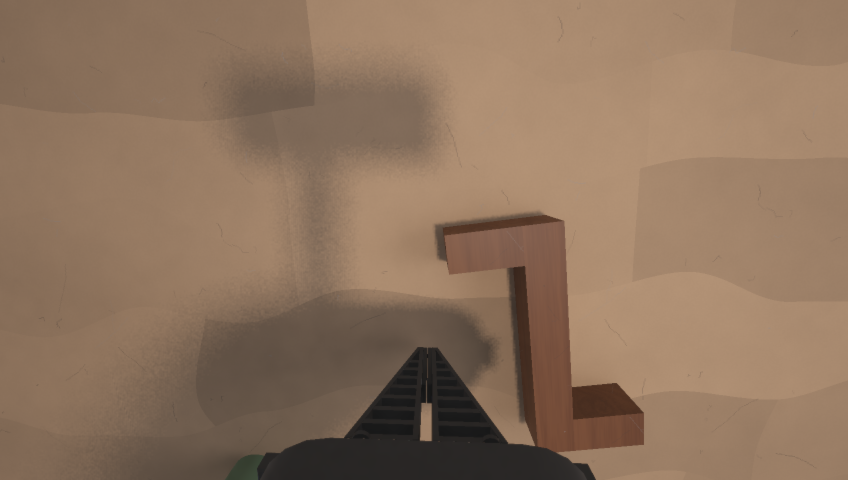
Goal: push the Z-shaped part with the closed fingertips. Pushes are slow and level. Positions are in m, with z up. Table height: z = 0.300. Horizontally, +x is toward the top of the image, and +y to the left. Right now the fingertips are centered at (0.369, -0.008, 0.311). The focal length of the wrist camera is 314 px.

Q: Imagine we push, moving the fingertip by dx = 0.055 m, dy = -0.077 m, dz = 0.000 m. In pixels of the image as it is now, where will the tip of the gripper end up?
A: (601, 246)

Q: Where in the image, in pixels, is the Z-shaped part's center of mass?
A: (541, 334)

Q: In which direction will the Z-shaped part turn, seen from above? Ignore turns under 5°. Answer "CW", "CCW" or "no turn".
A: CW
